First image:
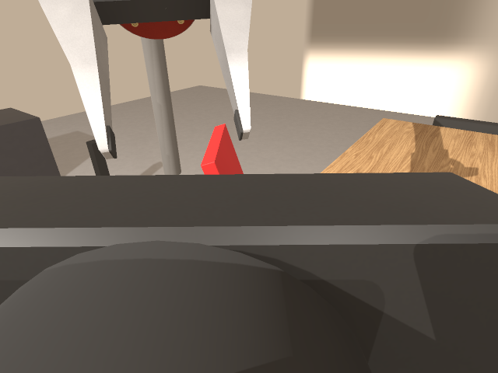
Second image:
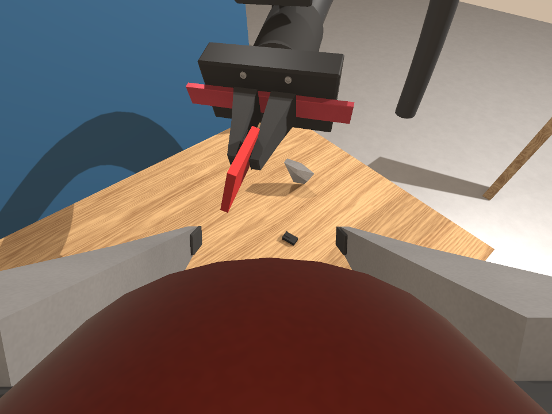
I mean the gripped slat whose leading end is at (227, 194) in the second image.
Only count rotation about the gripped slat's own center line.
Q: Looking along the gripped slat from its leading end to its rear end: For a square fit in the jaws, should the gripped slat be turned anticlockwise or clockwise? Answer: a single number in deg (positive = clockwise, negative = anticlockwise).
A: -17
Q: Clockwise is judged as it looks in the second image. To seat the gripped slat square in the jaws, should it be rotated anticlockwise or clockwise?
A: anticlockwise
